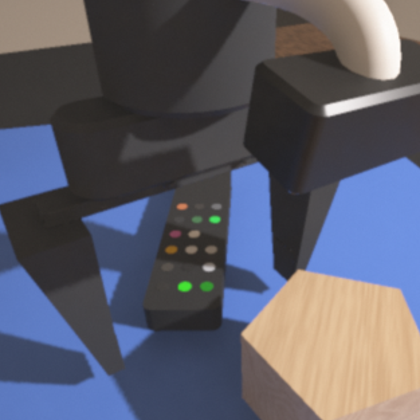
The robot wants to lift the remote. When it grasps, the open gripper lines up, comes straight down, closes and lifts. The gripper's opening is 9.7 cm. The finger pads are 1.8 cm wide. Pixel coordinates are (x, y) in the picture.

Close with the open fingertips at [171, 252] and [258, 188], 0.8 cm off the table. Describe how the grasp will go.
A finger hits the remote on the way in.
